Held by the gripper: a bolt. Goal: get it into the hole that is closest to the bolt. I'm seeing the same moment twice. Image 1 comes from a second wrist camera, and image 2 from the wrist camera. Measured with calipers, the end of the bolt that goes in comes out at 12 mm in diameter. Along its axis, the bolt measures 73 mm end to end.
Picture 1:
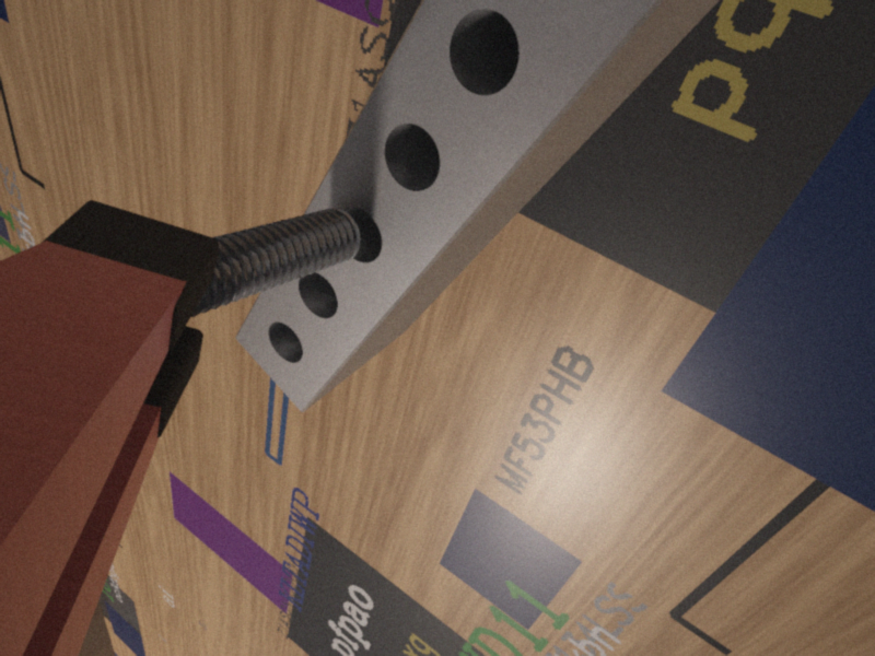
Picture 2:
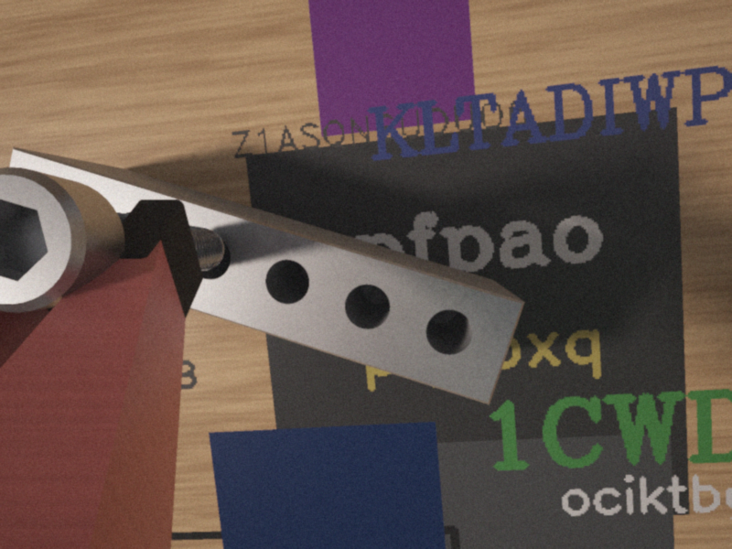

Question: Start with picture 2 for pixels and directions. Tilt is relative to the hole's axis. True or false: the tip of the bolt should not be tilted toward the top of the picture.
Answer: False
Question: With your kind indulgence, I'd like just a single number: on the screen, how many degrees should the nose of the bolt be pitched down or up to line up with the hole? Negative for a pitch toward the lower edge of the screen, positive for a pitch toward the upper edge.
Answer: +3°
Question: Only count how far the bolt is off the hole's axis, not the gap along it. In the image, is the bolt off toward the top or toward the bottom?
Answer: Top
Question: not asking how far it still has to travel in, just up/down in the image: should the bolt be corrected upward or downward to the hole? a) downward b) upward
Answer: a
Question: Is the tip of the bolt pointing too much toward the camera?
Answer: No
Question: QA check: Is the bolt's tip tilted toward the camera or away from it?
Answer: The tip is tilted 6° away from the camera.
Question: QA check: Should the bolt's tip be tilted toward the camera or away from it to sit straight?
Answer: The tip should be tilted 6° toward the camera.
